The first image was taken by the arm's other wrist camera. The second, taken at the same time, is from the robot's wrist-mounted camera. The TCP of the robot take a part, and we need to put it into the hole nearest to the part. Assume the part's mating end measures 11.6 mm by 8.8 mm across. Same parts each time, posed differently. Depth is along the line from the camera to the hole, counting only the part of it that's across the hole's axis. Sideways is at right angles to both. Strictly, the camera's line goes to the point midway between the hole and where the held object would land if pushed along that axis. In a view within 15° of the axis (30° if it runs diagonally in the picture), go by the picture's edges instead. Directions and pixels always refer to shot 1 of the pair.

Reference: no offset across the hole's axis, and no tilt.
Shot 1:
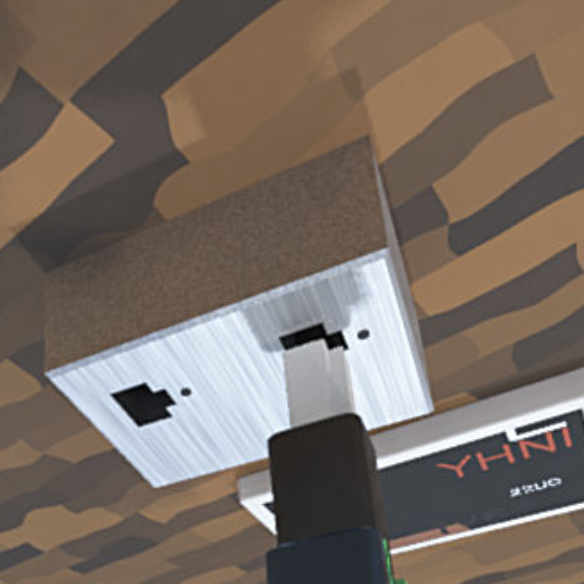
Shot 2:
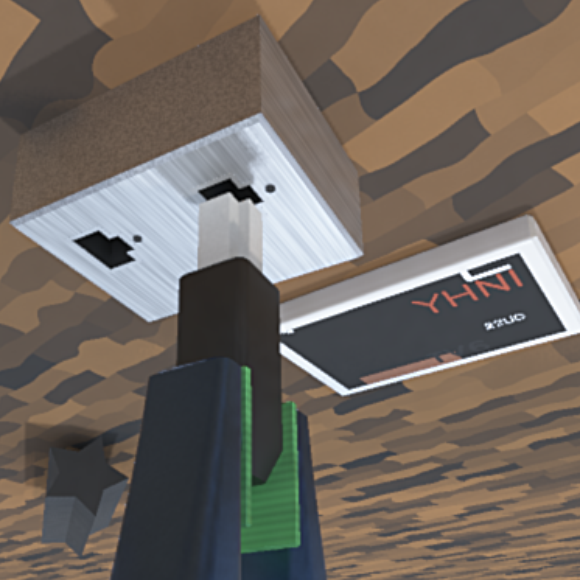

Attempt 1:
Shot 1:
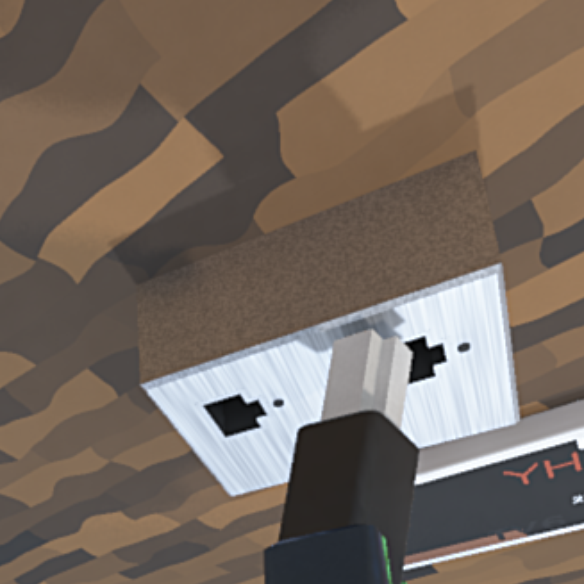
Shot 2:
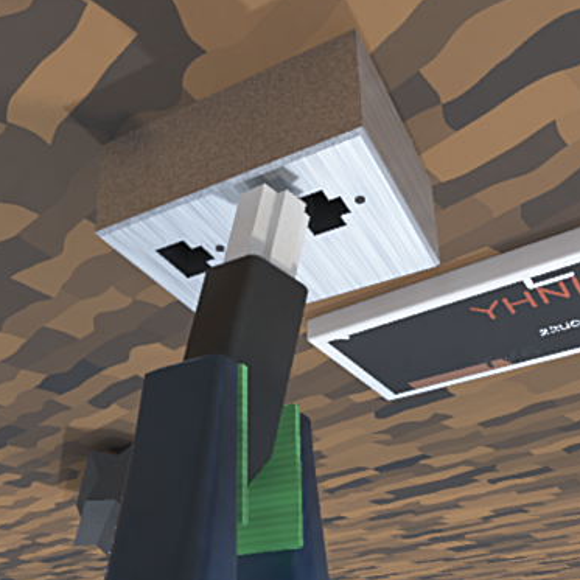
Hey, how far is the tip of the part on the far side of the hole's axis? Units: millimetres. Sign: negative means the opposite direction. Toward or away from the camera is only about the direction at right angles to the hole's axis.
-9.0

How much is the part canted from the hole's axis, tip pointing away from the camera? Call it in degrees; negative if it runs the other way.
-1

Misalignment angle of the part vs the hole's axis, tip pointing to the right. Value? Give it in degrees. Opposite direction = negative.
15

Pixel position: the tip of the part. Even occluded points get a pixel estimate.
x=371, y=352

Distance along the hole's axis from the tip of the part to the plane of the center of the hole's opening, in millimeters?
2.5 mm

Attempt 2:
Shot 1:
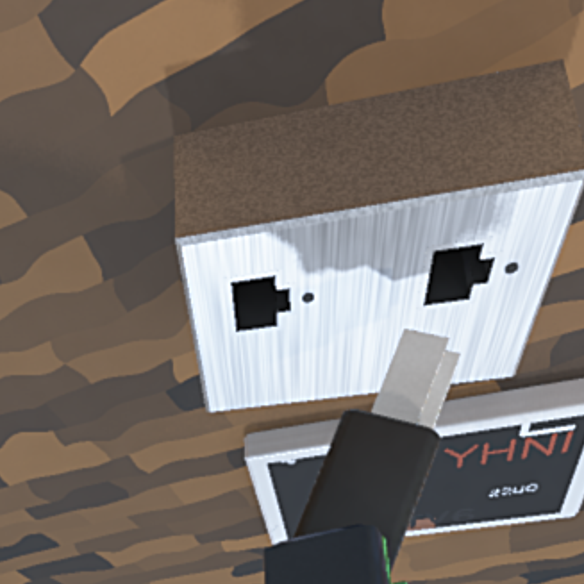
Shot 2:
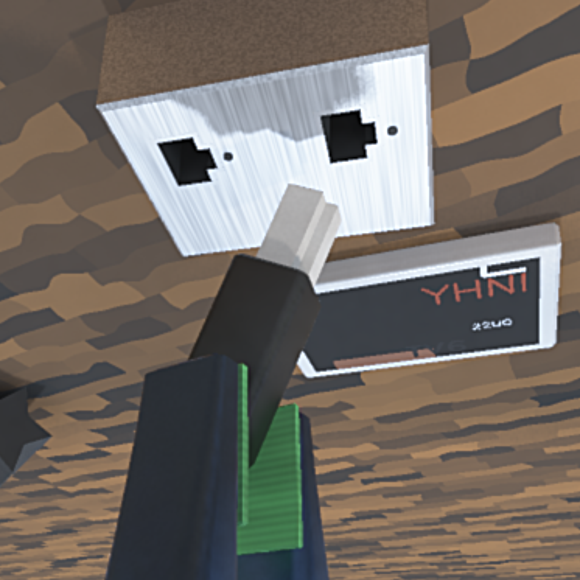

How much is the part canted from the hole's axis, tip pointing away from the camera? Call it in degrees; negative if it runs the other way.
-1

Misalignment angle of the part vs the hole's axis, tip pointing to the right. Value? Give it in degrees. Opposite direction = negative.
25

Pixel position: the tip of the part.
x=421, y=353

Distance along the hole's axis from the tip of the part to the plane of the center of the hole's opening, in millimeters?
13.8 mm
